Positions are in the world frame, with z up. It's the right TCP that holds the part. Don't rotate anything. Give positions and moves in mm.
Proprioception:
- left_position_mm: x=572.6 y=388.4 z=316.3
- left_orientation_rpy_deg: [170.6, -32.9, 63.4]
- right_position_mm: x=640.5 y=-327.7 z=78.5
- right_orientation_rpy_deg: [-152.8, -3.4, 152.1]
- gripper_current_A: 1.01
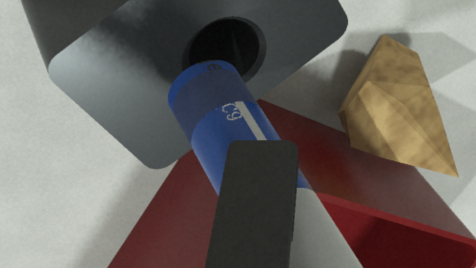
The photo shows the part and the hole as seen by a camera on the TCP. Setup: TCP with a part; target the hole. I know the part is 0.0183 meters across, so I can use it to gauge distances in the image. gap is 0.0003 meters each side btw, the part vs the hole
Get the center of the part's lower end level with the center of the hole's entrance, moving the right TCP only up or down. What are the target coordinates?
x=640.5 y=-327.7 z=69.3
